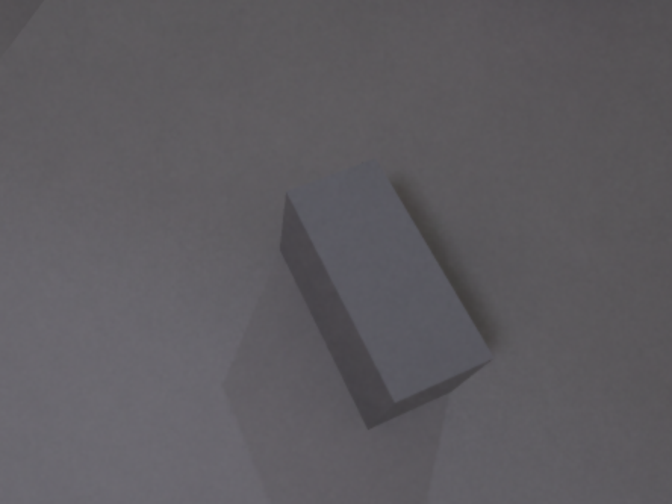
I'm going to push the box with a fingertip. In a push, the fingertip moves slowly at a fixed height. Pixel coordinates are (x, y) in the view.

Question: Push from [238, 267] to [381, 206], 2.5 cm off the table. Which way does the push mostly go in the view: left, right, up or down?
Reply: right

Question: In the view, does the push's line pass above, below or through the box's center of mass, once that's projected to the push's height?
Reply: Above it

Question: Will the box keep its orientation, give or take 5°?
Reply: No.
